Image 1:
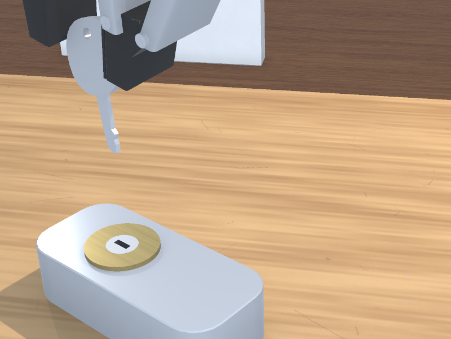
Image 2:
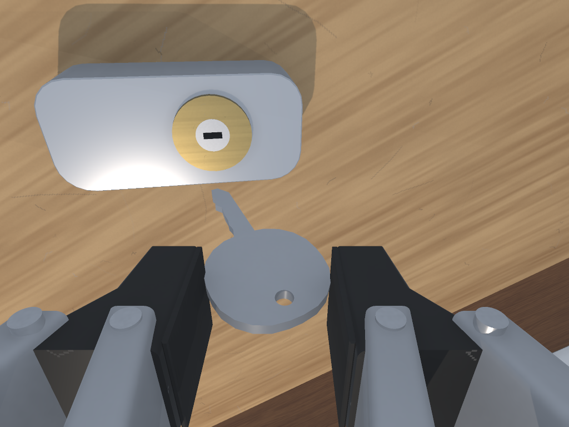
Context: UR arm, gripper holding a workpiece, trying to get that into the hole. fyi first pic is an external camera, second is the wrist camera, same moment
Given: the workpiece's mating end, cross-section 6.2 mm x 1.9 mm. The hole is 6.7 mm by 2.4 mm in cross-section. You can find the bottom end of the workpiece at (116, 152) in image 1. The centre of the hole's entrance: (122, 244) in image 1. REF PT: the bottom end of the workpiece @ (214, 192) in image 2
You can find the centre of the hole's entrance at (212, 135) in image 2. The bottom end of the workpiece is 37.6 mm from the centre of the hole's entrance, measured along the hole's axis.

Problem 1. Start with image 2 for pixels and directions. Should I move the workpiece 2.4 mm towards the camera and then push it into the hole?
Not yet. Tilt the workpiece's rear end 19 deg left and 6 deg towards the camera, pivoting on its tip. Then make that move, and guide it straight in.
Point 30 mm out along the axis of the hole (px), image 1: (114, 174)
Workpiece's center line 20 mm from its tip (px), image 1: (104, 96)
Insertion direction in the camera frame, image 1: [0.03, 0.87, 0.50]
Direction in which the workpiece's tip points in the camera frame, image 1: [0.19, 0.96, 0.20]
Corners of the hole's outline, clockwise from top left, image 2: (203, 132), (221, 131), (222, 138), (203, 139)
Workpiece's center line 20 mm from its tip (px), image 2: (242, 235)
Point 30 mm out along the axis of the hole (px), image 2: (213, 172)
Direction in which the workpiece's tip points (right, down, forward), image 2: [-0.47, -0.59, 0.65]
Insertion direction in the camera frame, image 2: [-0.17, -0.55, 0.82]
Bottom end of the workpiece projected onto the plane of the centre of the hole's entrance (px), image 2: (214, 141)
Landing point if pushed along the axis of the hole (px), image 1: (126, 241)
